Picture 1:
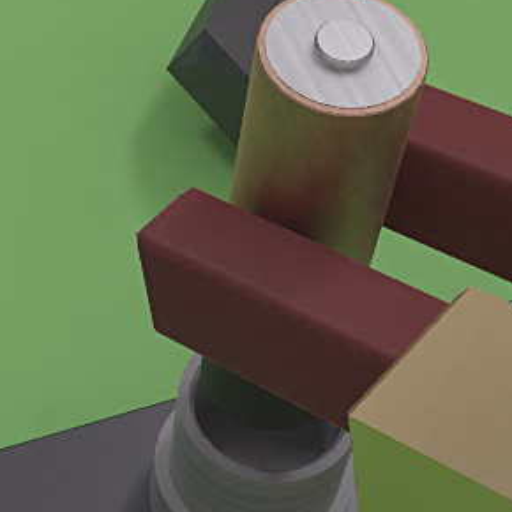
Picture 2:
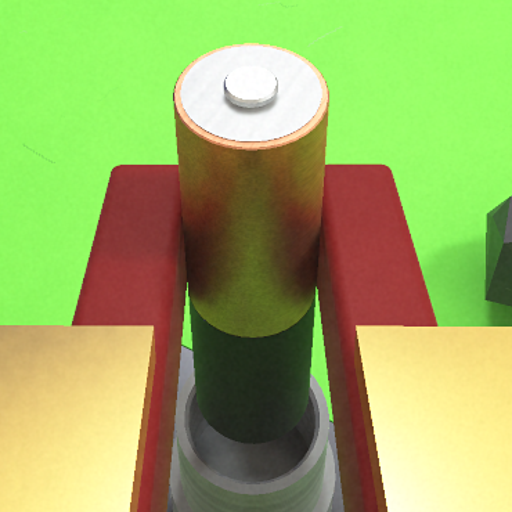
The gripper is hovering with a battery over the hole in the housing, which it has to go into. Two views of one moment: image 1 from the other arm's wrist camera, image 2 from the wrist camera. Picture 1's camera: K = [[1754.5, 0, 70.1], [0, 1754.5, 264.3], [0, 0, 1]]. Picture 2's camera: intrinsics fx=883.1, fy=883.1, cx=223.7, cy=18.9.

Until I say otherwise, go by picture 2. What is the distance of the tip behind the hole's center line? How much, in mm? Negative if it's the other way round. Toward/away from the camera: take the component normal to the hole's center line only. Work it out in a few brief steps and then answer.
Picture 2: tip at (252, 389), hole at (252, 415)
Picture 1: tip at (267, 374), hole at (269, 401)
Let g be the gap along the axis, d the offset away from picture 2's camera, and s the offset to the right in picture 2
s ≈ 0.0 mm
In picture 2 it looks 3.9 mm out along the axis: 0.48 g + 0.88 d = 3.9
In picture 1 it looks -1.1 mm across the axis (right is positive): -0.89 d + 0.46 s = -1.1
Solving: g = 5.9 mm, d = 1.2 mm
Answer: 1.2
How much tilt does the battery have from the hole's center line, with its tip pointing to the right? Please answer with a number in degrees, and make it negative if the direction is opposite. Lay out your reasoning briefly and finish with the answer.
Tip at (252, 389)
50 mm back along its center line: (251, 178)
If it were straight, that would be at (253, 176)
The difference has a component of 1.6 px to the left
At about 7.86 px/mm, that's 1.6 / 7.86 = 0.2 mm
Its top leans asin(0.2 / 50) = 0° that way
Answer: 0
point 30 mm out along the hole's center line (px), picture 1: (298, 275)
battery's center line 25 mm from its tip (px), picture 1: (292, 267)
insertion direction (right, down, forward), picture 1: [-0.03, 0.59, 0.81]
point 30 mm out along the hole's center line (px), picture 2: (252, 306)
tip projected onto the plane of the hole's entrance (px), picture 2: (252, 407)
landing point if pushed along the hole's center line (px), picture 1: (262, 396)
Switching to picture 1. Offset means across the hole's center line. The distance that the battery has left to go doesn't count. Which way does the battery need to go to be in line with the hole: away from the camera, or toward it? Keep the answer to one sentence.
It needs to go toward the camera.
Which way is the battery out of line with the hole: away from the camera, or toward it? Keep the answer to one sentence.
It is out of line away from the camera.
